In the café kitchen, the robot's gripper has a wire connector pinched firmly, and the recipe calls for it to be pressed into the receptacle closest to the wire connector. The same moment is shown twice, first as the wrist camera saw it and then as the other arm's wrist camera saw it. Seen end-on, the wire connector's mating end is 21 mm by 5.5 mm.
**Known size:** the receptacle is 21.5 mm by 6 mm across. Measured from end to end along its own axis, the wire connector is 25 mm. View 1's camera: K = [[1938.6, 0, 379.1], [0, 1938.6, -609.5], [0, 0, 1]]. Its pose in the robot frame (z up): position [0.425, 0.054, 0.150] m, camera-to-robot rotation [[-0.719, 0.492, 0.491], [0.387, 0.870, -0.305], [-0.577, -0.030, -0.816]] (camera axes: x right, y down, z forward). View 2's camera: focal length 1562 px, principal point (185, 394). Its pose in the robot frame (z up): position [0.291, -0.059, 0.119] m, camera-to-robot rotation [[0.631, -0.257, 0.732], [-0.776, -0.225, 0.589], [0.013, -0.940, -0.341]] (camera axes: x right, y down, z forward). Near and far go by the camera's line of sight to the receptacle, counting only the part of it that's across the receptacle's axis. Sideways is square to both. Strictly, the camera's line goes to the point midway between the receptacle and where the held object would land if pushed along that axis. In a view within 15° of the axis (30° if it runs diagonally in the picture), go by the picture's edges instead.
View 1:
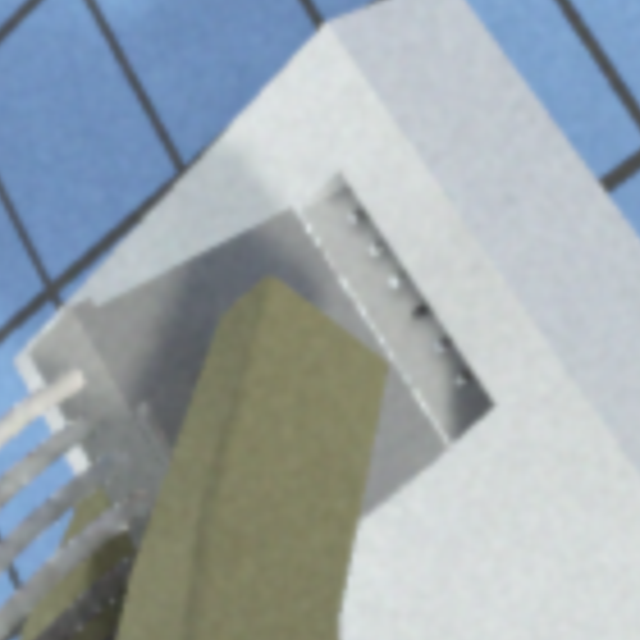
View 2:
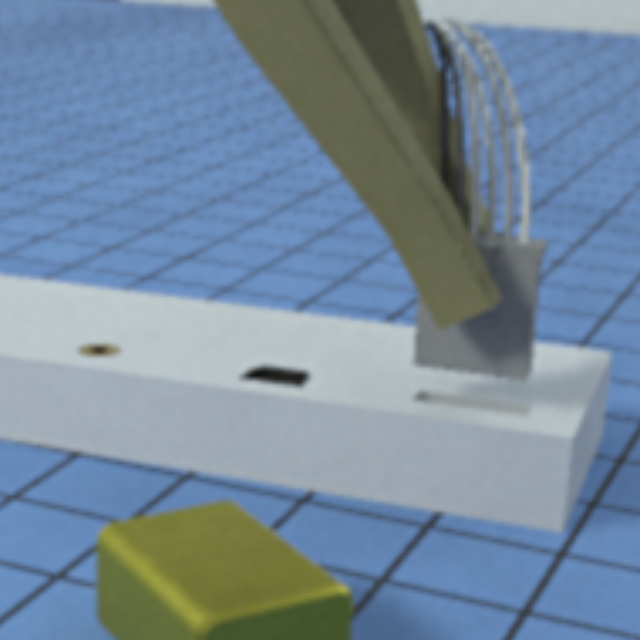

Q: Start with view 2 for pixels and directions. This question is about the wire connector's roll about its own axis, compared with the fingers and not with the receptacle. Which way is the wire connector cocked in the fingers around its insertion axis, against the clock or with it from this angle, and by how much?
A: Against the clock, 3°

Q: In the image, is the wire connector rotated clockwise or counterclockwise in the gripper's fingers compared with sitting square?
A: counterclockwise
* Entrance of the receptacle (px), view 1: (394, 304)
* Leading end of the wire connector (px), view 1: (350, 341)
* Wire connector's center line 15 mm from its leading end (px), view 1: (227, 419)
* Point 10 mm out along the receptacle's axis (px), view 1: (320, 350)
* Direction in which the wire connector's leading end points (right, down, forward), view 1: [0.58, 0.03, 0.82]
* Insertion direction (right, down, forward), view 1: [0.58, 0.03, 0.82]
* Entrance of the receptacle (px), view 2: (472, 403)
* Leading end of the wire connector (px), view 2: (472, 369)
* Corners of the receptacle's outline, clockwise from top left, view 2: (420, 390), (533, 406), (527, 416), (412, 400)
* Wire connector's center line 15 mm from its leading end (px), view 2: (478, 291)
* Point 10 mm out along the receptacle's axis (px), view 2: (476, 352)
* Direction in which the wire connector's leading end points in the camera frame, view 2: [-0.01, 0.94, 0.34]
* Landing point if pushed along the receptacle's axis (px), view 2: (469, 402)
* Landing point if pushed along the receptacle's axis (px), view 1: (399, 311)

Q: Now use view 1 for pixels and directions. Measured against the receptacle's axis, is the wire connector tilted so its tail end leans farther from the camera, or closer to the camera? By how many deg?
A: 0°
